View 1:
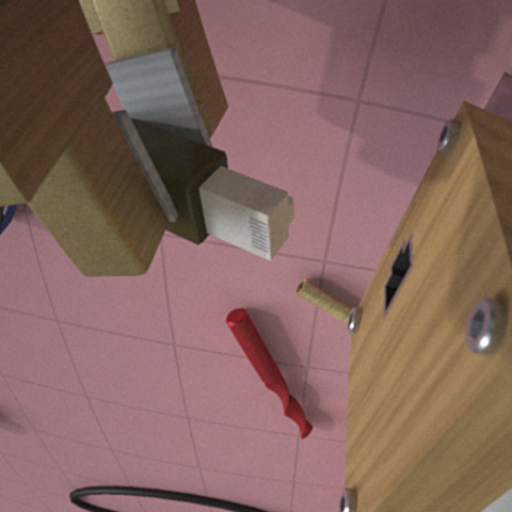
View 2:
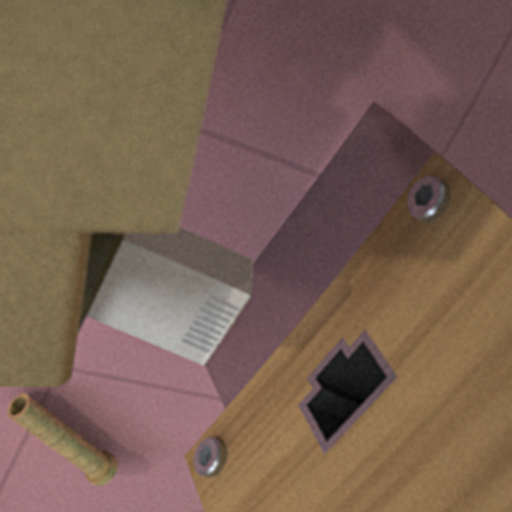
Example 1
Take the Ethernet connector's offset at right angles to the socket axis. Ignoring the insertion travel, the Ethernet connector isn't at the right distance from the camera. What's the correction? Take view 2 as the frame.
Move it farther from the camera.
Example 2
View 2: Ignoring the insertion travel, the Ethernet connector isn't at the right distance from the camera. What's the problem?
It's too close to the camera.
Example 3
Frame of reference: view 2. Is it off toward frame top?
Yes
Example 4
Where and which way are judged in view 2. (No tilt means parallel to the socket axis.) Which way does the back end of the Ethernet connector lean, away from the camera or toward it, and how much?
Away from the camera, 23 degrees.
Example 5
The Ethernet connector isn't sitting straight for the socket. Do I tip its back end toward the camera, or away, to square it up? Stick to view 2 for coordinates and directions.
Toward
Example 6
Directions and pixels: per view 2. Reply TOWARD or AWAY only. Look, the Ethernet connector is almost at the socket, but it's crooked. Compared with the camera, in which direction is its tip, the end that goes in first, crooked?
TOWARD
